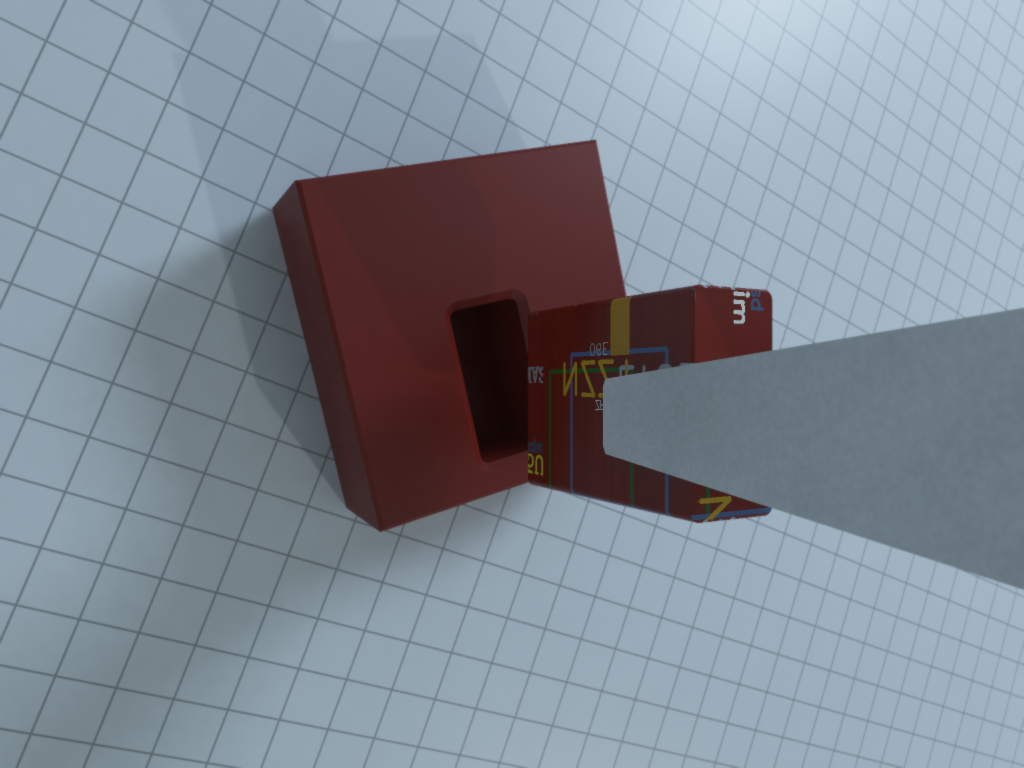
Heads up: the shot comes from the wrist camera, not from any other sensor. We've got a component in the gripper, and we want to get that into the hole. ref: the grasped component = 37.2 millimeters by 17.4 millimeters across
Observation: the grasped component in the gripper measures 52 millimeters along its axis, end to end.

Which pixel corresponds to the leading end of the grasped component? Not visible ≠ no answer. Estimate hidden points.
[561, 398]
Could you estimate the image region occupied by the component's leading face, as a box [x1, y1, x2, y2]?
[528, 313, 593, 483]
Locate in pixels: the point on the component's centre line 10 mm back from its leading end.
[587, 398]
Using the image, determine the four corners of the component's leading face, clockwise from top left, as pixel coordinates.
[528, 313], [593, 316], [593, 479], [528, 483]
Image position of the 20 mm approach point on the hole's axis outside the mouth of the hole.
[540, 382]
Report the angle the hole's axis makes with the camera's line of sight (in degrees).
24.5
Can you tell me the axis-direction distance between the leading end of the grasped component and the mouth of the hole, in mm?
22.7
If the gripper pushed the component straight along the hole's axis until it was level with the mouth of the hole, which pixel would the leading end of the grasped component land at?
[516, 394]
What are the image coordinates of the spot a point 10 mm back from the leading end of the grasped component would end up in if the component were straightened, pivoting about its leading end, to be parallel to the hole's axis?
[584, 400]
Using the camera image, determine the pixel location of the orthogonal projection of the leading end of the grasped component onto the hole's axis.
[546, 382]
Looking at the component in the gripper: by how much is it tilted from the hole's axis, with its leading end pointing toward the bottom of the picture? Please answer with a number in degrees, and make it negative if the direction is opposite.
1.5
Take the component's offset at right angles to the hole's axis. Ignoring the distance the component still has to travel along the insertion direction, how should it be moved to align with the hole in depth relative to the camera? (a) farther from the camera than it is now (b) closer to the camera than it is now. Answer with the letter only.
b
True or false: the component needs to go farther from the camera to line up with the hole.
False
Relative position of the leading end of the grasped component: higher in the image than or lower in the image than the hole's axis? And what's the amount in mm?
3.2 mm lower
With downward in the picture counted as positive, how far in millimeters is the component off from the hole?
+3.2 mm
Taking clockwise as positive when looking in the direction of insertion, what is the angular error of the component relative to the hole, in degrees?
14.0°
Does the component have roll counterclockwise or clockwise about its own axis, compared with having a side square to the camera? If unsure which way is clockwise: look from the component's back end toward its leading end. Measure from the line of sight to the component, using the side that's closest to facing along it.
Counterclockwise
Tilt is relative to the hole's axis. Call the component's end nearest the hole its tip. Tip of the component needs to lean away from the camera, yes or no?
Yes
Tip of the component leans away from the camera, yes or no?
No
